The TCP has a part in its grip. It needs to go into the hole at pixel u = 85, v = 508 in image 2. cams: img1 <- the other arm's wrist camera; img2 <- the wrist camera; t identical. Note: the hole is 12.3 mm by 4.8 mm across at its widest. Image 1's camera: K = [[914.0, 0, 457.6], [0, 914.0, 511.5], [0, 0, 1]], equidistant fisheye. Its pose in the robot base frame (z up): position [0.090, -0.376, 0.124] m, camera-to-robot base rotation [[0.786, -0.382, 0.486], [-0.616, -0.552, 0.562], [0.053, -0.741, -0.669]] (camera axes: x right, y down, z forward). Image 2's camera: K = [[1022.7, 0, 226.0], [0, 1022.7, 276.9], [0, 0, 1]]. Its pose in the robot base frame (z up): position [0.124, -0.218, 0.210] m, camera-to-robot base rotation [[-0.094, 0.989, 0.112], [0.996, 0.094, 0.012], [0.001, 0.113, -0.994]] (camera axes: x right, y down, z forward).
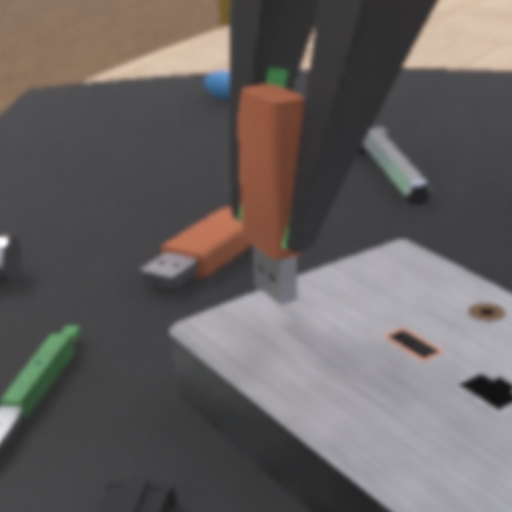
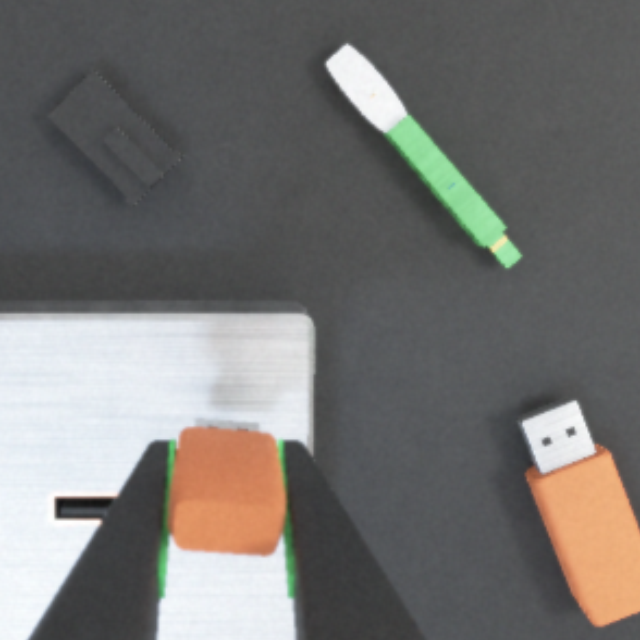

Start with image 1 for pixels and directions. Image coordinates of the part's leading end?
(275, 293)
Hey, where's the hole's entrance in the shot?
(413, 343)
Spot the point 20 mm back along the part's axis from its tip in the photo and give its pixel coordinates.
(273, 210)
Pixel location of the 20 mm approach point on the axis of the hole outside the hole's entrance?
(415, 262)
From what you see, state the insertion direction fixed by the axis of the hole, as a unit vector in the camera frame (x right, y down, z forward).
[-0.05, 0.74, 0.67]
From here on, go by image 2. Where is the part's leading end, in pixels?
(226, 431)
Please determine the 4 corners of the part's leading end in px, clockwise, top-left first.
(195, 417), (260, 422), (258, 445), (193, 440)
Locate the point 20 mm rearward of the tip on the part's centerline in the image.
(226, 467)
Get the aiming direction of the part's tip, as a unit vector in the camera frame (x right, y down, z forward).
[0.00, -0.14, 0.99]
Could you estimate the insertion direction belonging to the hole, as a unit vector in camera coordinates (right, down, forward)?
[0.00, -0.11, 0.99]
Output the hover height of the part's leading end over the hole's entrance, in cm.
0.74
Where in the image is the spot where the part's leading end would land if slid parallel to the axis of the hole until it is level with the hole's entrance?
(226, 421)
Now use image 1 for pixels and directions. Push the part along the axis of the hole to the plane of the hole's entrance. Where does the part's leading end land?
(277, 321)
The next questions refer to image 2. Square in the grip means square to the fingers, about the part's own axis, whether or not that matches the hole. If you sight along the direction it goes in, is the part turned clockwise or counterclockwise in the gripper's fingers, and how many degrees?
Clockwise, 5 degrees
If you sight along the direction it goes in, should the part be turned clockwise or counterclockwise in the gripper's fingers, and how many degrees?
Counterclockwise, 5 degrees
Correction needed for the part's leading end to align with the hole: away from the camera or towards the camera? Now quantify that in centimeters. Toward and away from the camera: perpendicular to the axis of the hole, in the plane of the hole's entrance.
2.29 cm away
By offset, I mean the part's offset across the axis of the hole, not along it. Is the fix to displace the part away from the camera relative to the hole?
Yes
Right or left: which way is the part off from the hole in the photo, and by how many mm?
Right, 22.7 mm
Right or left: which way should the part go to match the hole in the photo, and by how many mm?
Left, 22.7 mm
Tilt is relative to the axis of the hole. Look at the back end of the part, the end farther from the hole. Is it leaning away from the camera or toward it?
Away
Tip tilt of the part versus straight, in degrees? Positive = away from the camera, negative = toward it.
-2°
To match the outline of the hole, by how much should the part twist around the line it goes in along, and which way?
Anticlockwise, 5°.
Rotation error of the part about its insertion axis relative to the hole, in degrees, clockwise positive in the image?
+5
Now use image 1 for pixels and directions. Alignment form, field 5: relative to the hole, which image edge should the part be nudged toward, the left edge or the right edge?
Right edge
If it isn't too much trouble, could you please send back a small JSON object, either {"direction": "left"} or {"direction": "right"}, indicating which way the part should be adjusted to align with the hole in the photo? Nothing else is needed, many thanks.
{"direction": "right"}
